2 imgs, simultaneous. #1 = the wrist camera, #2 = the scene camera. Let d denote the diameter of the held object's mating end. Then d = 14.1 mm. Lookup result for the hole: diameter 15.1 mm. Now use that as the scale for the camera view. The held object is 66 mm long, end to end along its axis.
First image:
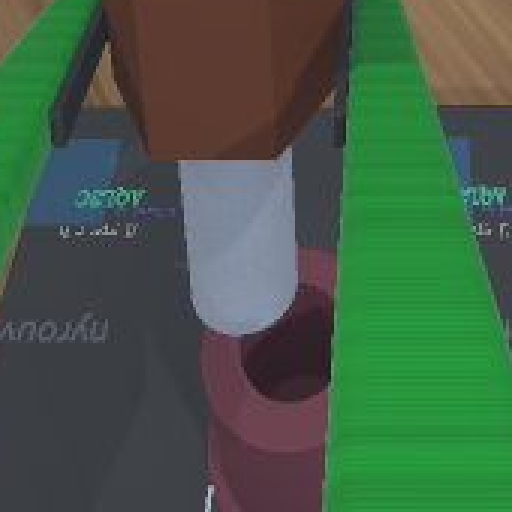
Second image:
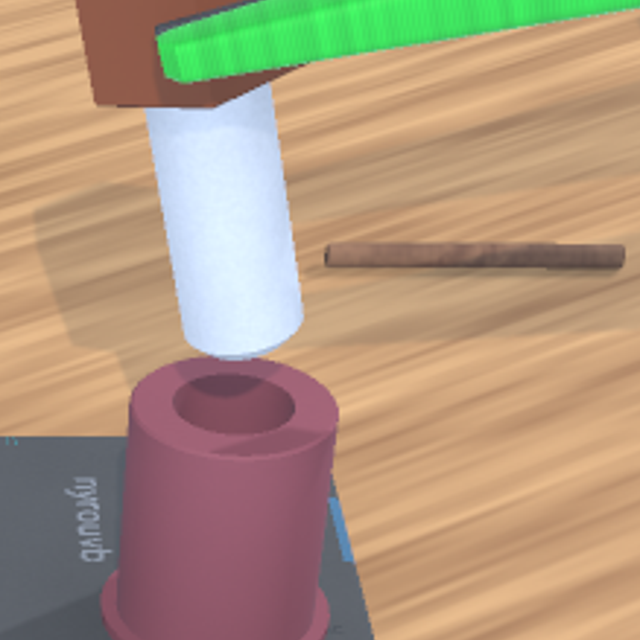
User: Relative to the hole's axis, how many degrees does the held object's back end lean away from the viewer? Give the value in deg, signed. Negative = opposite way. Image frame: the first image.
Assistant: 12

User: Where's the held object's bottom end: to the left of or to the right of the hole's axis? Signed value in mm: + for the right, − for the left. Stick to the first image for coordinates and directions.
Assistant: -5.5

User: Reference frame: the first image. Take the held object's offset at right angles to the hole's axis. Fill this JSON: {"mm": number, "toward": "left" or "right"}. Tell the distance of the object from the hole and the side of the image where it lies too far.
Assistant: {"mm": 5.5, "toward": "left"}

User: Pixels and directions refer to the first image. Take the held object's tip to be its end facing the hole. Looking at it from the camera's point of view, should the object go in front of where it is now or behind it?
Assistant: front

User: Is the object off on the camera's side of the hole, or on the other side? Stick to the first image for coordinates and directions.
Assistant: the other side
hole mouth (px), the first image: [293, 340]
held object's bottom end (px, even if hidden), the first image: [245, 294]
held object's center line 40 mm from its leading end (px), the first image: [228, 56]
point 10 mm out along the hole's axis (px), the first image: [289, 305]
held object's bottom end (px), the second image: [245, 338]
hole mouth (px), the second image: [233, 403]
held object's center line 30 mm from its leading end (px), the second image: [209, 111]
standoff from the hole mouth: 12.5 mm
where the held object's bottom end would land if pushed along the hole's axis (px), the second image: [237, 427]
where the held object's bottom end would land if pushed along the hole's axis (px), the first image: [252, 338]

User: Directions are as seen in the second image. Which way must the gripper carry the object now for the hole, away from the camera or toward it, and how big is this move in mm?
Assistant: Away from the camera, 5.7 mm.

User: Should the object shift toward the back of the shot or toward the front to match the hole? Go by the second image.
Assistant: Toward the back
